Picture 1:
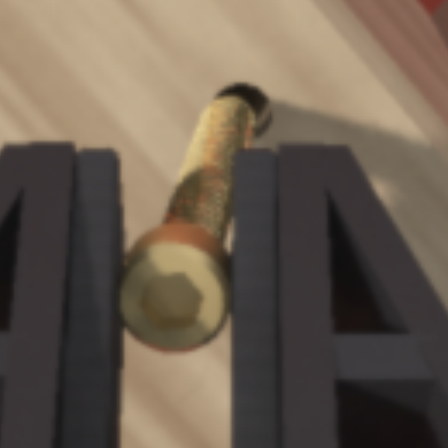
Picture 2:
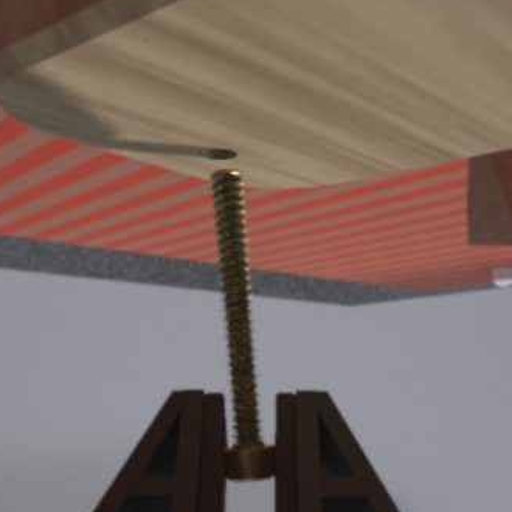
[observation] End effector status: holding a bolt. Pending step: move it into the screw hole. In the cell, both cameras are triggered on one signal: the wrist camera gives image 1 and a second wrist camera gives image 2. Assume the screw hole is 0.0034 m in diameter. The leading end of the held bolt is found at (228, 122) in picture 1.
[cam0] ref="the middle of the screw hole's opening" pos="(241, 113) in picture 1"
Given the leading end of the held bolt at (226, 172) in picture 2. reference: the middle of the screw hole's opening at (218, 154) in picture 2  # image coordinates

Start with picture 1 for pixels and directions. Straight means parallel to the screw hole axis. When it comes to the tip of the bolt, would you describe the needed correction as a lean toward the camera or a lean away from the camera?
Toward
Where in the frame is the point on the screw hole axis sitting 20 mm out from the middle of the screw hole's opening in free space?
(245, 251)
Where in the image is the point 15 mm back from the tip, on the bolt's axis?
(201, 209)
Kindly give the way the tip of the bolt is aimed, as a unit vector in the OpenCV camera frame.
[0.09, -0.34, 0.94]
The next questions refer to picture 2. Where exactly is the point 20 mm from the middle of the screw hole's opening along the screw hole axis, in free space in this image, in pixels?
(217, 385)
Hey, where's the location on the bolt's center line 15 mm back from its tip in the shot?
(240, 346)
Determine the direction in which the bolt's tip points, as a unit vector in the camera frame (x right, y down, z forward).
[-0.08, -0.99, -0.10]
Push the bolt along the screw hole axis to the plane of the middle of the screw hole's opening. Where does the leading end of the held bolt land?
(226, 154)
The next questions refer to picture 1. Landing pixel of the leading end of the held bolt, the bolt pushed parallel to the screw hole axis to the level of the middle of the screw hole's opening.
(228, 113)
